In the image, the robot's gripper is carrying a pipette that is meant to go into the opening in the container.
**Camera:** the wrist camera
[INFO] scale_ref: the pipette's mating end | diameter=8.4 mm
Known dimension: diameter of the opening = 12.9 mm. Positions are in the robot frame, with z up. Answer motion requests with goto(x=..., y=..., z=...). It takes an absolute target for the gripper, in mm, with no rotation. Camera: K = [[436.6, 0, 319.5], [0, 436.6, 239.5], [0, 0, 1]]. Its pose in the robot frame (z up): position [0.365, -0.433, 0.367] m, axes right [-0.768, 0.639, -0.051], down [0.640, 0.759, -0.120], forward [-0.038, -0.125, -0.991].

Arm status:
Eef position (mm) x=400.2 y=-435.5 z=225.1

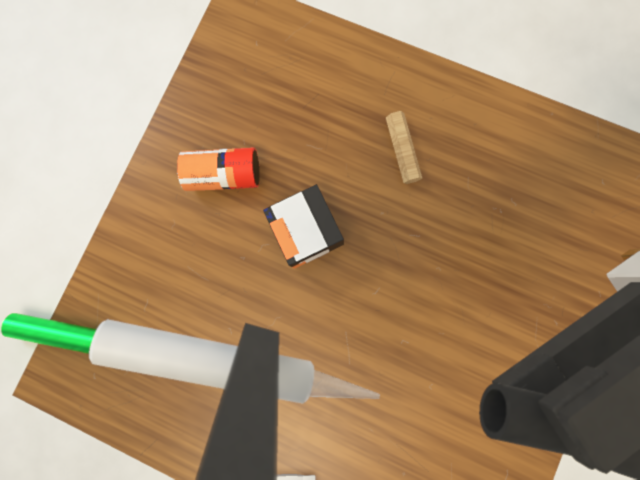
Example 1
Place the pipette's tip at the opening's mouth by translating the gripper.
goto(x=375.2, y=-411.1, z=229.6)
